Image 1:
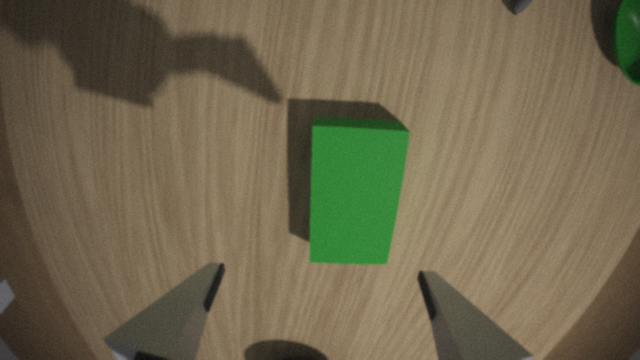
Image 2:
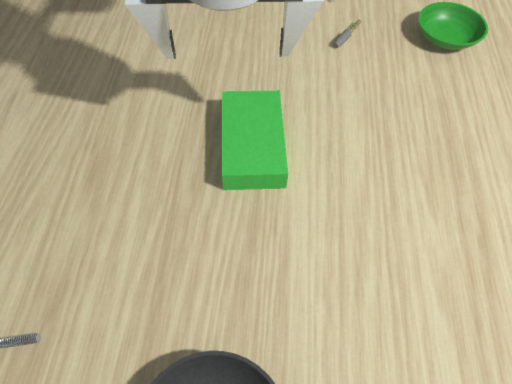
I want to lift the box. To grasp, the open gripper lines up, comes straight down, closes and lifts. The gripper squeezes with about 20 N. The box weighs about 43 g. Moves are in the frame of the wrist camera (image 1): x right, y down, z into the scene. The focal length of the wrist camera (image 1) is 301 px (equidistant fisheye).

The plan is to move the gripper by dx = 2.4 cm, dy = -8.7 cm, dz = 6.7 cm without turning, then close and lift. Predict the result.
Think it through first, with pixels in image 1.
Open fingertips: [291, 109] and [421, 116]
Their height above the table: 1.1 cm
Way in: clear.
Between the pads: nothing. They close 0.5 cm to the side of it.
Answer: The fingers miss it, and close on air.

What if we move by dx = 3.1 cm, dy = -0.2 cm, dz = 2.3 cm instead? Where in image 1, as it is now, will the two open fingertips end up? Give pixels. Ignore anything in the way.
[295, 252] and [456, 254]

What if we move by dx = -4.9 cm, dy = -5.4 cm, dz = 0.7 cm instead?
[141, 152] and [310, 155]
